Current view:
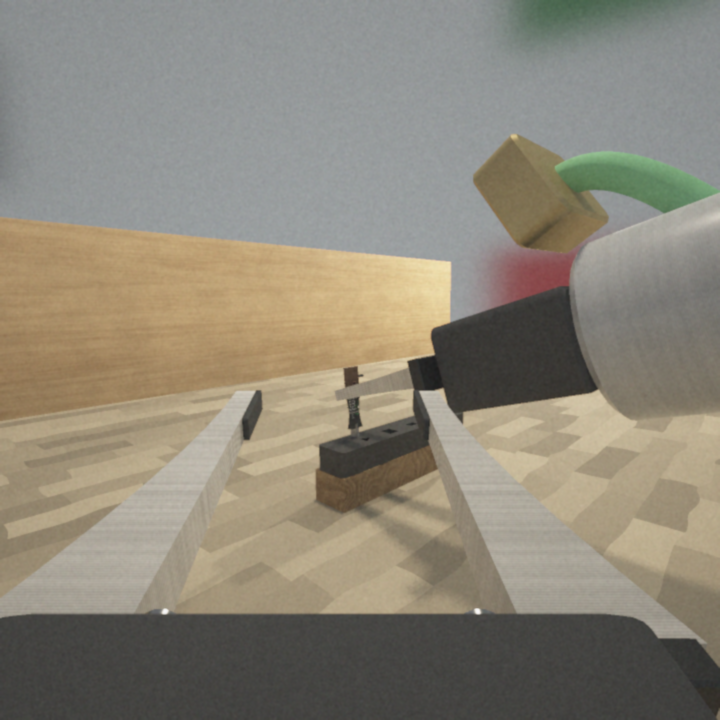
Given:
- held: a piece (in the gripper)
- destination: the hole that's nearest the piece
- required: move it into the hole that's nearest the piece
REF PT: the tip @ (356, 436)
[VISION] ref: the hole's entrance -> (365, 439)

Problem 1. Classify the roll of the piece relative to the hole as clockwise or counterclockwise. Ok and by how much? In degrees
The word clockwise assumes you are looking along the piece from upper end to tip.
Can't tell exactly from this view: somewhere between 15° clockwise and 37° counterclockwise. A closer look or another angle would help.
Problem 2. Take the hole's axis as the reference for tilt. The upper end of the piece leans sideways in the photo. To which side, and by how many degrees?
Left, 4°
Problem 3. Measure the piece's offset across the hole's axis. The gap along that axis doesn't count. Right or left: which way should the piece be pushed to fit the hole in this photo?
It should be pushed to the right.
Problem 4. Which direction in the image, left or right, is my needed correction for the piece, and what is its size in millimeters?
Right, 6 mm
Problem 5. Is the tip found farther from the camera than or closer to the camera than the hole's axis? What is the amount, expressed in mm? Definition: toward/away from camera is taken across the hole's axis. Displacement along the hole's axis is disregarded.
Farther, 4 mm
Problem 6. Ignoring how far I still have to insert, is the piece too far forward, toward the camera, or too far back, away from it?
It's too far back.
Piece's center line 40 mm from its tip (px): (351, 375)
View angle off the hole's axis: 73°
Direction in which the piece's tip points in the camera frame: [0.08, 0.99, 0.06]
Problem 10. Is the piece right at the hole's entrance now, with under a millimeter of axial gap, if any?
Yes
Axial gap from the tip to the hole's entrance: 0 mm
